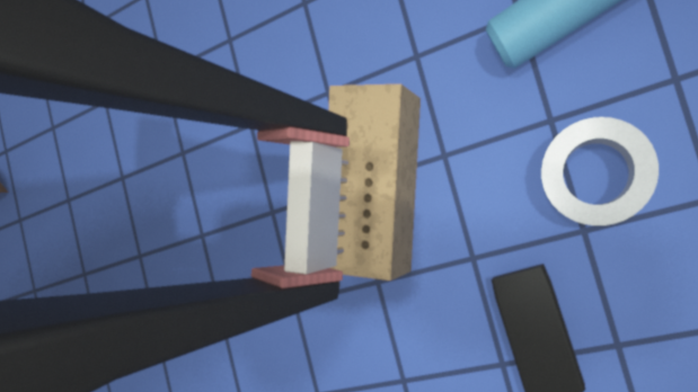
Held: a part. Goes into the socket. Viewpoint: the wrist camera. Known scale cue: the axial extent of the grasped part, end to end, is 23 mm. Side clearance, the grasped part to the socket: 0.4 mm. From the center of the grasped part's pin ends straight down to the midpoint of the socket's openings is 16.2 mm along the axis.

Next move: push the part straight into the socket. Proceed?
Yes. It's lined up and straight, so slide it straight in.
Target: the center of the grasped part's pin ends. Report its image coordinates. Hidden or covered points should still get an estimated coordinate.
(343, 206)
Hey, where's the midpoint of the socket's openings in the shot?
(366, 206)
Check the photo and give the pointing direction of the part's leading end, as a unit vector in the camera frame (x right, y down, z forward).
[0.31, -0.02, 0.95]
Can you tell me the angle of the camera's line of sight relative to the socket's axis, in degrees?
25°
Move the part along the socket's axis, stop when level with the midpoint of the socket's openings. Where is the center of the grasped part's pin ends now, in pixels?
(366, 206)
